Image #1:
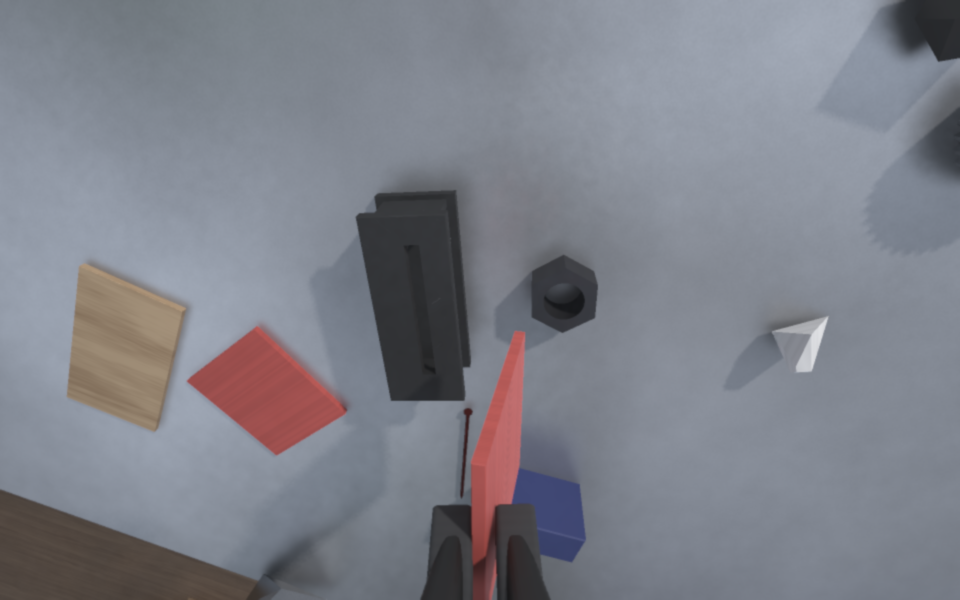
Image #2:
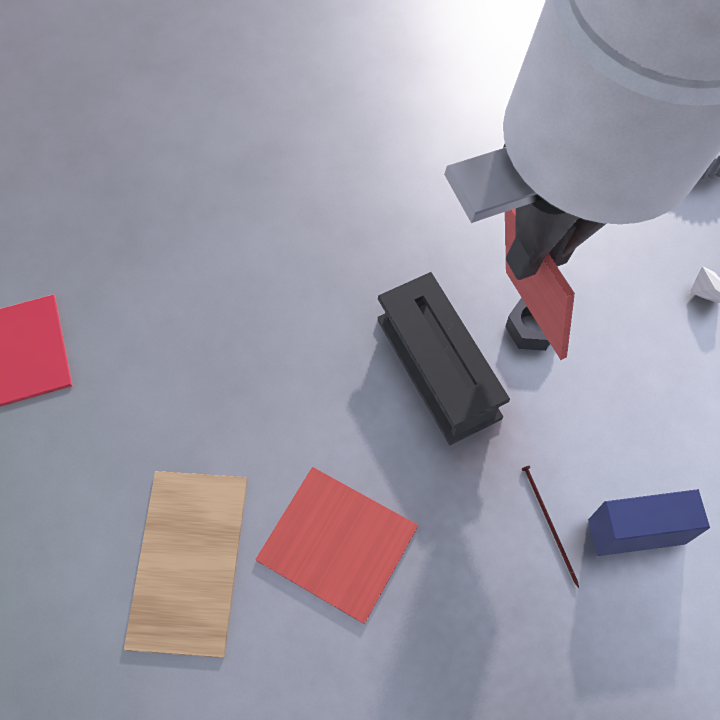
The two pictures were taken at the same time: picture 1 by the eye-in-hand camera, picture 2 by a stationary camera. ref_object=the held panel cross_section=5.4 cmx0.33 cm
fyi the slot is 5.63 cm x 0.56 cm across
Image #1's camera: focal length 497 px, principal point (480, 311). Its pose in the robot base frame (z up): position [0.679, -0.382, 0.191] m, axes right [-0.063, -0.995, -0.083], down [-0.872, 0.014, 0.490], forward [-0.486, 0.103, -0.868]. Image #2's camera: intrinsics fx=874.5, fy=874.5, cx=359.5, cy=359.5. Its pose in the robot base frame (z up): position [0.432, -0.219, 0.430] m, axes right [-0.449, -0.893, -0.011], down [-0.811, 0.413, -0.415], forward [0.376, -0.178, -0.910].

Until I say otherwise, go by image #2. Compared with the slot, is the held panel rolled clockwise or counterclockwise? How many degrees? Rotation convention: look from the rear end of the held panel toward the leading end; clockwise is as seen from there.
Clockwise, 3.0°
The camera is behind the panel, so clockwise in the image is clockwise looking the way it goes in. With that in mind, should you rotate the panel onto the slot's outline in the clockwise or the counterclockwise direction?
Rotate it in the counterclockwise direction.
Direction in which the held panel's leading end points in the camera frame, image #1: [0.21, -0.42, 0.88]
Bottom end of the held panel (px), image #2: (535, 313)
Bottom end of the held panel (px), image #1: (517, 401)
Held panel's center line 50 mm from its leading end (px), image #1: (488, 516)
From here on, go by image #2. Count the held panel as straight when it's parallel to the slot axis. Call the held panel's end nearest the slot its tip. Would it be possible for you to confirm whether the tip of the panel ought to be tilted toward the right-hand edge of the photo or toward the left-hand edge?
It ought to be tilted toward the left-hand edge.
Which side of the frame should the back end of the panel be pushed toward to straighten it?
Right
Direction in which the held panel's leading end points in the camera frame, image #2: [0.16, 0.42, 0.89]
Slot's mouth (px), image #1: (420, 314)
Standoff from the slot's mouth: 28.9 mm
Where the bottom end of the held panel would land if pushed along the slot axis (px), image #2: (525, 340)
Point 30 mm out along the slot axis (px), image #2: (449, 313)
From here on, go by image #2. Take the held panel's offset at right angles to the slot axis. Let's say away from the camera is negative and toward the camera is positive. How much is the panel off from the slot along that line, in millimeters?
-12.1 mm
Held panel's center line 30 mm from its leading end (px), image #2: (536, 282)
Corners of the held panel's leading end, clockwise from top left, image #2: (505, 272), (511, 269), (567, 357), (560, 360)
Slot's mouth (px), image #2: (445, 340)
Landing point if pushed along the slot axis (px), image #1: (518, 353)
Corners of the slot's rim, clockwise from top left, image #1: (403, 245), (419, 244), (436, 374), (422, 374)
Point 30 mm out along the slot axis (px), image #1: (403, 359)
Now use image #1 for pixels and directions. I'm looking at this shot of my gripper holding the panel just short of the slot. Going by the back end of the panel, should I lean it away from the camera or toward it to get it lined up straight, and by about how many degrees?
Away from the camera, 2.7°
